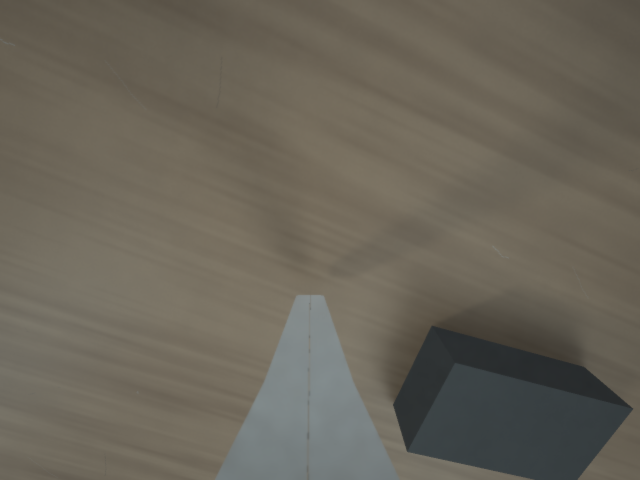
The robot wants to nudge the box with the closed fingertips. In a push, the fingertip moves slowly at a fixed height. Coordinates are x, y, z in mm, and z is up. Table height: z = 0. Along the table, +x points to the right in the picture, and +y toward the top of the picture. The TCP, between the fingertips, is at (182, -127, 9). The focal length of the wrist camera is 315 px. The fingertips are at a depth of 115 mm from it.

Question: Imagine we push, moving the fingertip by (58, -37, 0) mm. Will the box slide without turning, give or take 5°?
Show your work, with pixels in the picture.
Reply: The push goes from (310, 300) to (453, 378).
In the picture, it goes mostly right.
The center of mass is at (501, 406). Projected to the push's height, it's at (498, 401).
The push's line passes through the center of mass.
Pushing right, through the center of mass, slides it with almost no turn.
Answer: Yes.
